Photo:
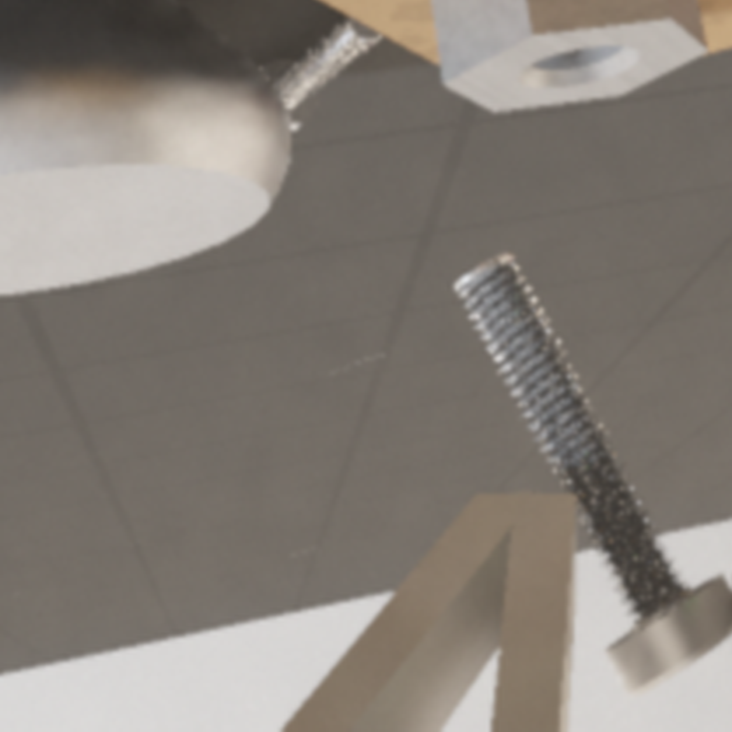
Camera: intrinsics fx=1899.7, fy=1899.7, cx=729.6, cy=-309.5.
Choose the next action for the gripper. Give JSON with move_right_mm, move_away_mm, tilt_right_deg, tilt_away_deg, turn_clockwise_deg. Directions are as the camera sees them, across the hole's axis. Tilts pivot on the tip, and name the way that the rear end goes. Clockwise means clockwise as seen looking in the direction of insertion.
{"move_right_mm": 5.7, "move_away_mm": -0.6, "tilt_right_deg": -19, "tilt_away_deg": -4, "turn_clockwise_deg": 0}
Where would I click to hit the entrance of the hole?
[579, 67]
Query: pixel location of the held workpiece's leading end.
[482, 269]
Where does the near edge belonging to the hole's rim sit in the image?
[578, 53]
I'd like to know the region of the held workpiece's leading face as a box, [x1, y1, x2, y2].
[452, 251, 512, 287]
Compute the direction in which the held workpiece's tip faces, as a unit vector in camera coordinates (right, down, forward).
[-0.51, -0.80, 0.31]
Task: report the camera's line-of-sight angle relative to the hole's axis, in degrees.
74 degrees
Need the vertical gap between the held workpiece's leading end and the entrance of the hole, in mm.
8.0 mm
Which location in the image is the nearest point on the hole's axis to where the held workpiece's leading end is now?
[609, 241]
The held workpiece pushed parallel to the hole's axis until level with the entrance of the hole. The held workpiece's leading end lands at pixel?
[457, 94]
